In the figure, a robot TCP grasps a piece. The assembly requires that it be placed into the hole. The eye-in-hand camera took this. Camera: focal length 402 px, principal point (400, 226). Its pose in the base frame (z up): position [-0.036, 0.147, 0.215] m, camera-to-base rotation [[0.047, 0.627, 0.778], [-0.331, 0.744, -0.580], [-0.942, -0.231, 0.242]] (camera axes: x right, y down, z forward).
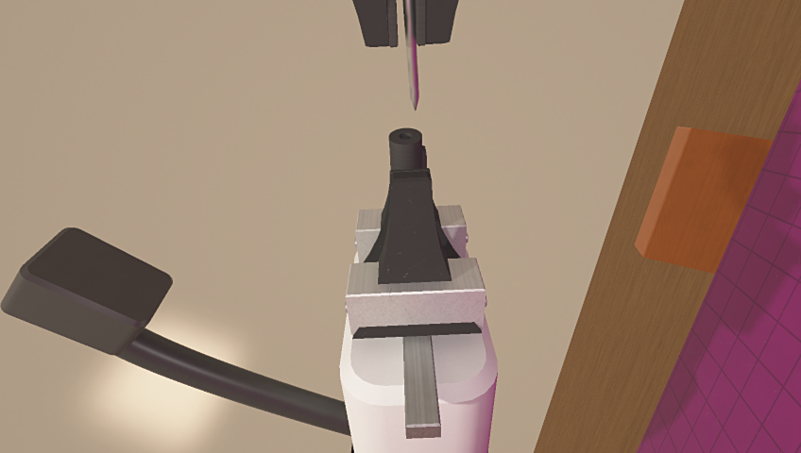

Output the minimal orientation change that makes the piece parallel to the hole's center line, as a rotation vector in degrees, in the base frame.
[0, -1, 3]

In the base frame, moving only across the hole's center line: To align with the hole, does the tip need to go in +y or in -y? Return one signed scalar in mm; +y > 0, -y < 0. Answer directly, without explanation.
2.6

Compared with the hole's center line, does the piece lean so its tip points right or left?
right

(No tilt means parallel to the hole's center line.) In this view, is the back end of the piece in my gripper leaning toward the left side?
Yes

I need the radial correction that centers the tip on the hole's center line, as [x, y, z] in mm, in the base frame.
[-0.3, 2.6, 2.4]

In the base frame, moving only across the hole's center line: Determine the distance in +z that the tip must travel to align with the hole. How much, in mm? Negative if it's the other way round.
2.4

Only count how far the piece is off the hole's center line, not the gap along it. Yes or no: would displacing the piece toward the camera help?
Yes

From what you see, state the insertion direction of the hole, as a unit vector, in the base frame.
[0.99, 0.15, -0.05]
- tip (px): (415, 110)
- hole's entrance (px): (405, 136)
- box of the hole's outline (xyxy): [398, 132, 412, 139]
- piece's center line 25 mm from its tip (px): (409, 17)
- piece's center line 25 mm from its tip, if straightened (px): (413, 16)
